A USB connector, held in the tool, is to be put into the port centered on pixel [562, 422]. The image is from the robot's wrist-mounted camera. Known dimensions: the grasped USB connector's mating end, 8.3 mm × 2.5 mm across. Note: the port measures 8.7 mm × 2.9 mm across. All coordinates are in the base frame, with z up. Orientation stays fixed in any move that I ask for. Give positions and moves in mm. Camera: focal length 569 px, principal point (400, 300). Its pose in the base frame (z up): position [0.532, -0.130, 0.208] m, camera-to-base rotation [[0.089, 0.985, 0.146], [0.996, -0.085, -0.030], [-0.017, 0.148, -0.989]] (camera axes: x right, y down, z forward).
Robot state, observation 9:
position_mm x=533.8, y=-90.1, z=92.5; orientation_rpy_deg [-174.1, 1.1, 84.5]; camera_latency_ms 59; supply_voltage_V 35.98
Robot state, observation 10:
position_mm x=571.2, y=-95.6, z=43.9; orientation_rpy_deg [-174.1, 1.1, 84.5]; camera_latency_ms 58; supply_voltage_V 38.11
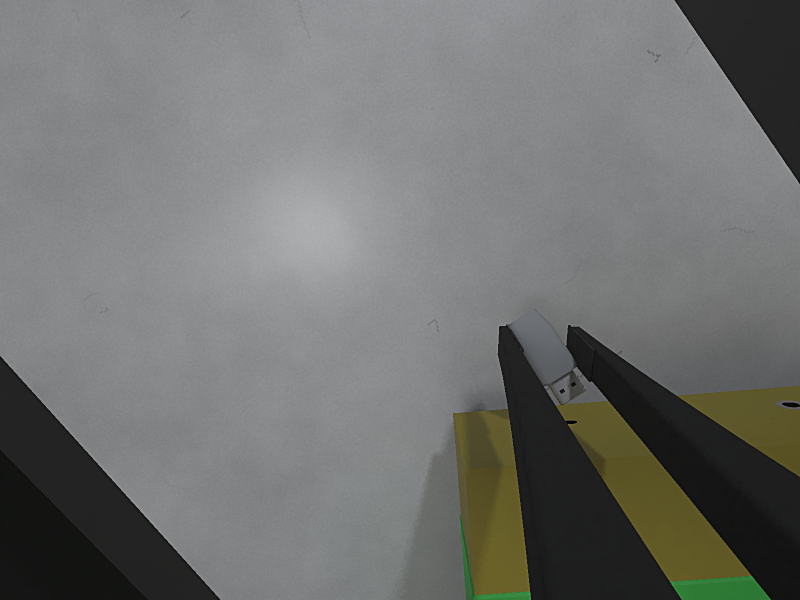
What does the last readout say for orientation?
[-174.1, 1.1, 84.5]
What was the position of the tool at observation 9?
x=533.8, y=-90.1, z=92.5
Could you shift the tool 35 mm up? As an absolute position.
x=571.2, y=-95.6, z=78.9
